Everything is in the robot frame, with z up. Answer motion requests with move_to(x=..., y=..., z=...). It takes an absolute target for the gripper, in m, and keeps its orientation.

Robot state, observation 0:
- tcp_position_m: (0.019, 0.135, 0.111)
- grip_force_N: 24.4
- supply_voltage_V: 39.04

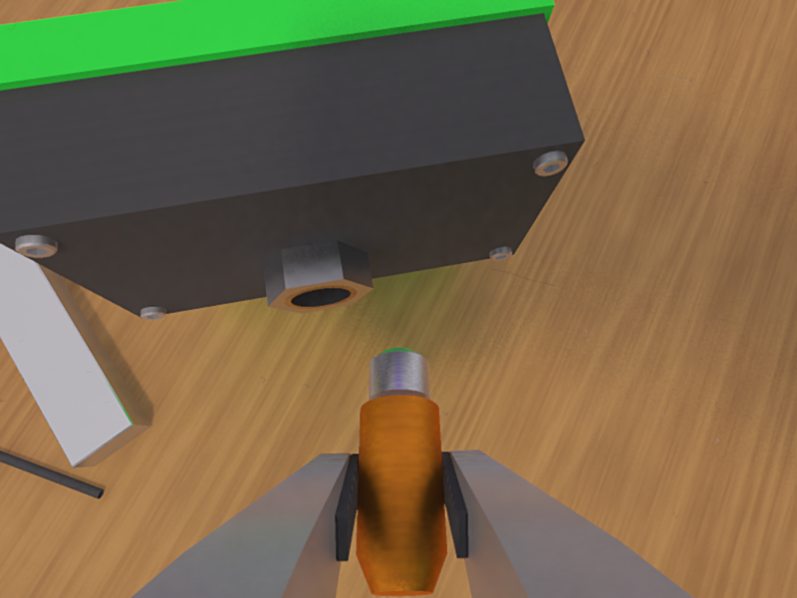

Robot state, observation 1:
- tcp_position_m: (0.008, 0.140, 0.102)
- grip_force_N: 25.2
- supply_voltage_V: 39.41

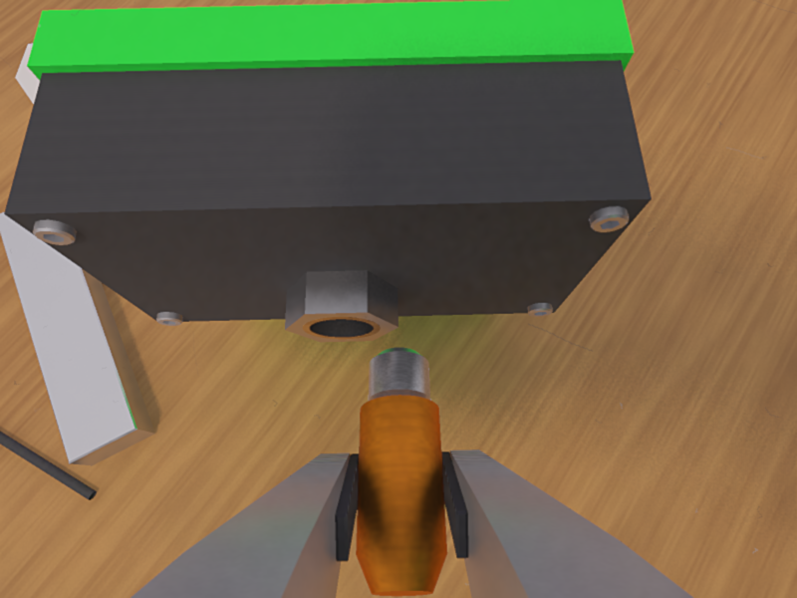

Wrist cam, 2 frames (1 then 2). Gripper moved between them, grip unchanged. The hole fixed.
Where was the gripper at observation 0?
(0.019, 0.135, 0.111)
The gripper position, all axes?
(0.008, 0.140, 0.102)
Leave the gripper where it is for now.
move_to(x=0.008, y=0.140, z=0.102)
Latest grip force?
25.2 N
